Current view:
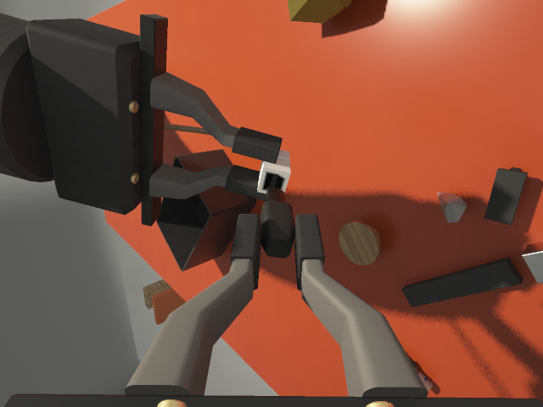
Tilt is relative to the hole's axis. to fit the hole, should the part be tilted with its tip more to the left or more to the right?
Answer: right
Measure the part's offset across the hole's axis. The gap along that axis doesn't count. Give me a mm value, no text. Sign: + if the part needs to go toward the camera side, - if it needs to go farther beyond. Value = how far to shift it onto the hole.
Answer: 1.5
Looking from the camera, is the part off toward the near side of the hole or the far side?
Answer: Far side
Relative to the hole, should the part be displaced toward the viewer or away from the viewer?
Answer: Toward the viewer
